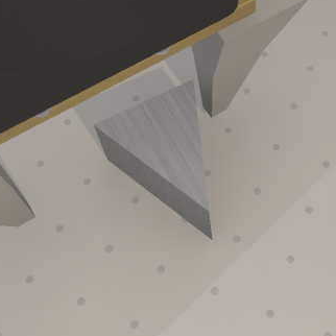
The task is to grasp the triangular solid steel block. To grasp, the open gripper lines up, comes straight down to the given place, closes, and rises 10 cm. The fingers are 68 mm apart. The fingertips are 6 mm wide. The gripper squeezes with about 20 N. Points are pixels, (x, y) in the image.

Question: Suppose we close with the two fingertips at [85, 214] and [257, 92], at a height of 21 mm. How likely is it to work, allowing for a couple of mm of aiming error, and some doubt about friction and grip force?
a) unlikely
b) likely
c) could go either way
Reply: c
